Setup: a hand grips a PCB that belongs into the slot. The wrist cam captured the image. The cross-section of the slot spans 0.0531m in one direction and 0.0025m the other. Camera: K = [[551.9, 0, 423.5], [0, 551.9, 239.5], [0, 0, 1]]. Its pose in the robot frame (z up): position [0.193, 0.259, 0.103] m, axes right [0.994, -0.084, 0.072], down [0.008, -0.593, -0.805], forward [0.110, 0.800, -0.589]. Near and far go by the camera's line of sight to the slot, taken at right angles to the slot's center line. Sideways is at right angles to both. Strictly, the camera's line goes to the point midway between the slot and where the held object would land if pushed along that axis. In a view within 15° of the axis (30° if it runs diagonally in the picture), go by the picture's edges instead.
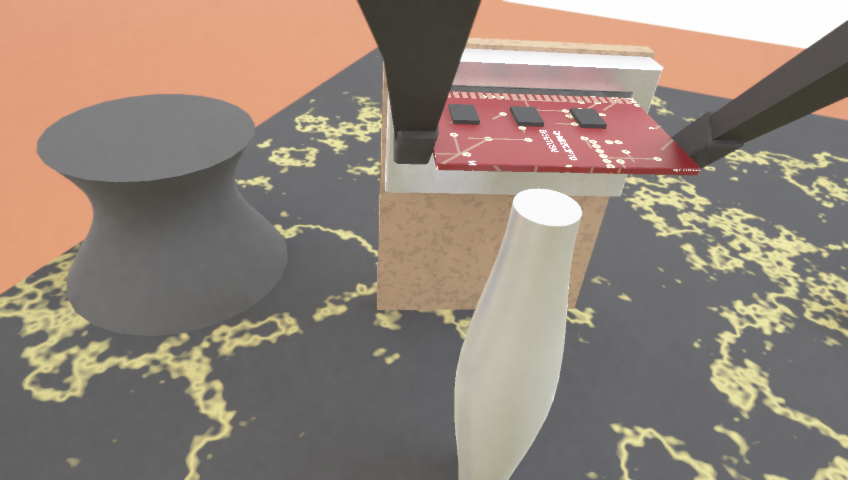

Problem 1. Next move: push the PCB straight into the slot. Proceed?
Yes. It's lined up and straight, so push it straight in.
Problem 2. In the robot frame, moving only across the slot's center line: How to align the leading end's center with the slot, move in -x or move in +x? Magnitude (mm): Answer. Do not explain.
+x, 0.1 mm
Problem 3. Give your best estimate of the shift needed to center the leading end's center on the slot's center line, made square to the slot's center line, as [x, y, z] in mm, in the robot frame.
[0.1, 0.0, 0.2]
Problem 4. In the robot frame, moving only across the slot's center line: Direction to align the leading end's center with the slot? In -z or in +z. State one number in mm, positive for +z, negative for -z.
+0.2
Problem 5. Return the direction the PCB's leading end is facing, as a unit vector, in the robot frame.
[0.00, 1.00, 0.01]
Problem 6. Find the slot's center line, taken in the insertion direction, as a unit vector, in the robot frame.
[0.00, 1.00, 0.00]
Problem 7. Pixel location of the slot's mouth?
[527, 93]
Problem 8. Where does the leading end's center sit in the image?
[528, 97]
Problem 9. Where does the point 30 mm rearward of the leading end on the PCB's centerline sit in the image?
[564, 156]
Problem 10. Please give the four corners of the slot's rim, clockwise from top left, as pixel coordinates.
[419, 84], [632, 92], [629, 102], [419, 94]
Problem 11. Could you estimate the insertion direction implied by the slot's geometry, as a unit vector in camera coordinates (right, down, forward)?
[-0.08, -0.59, 0.80]
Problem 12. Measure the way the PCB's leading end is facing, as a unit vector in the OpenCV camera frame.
[-0.09, -0.60, 0.80]
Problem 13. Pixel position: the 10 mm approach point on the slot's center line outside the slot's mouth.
[537, 109]
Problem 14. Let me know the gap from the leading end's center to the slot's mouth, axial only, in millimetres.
1.8 mm
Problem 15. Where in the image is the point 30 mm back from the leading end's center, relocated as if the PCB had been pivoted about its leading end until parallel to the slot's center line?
[564, 155]
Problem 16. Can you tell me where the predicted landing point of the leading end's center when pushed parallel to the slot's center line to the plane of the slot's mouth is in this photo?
[526, 94]
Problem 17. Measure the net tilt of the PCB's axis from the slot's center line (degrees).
0 degrees
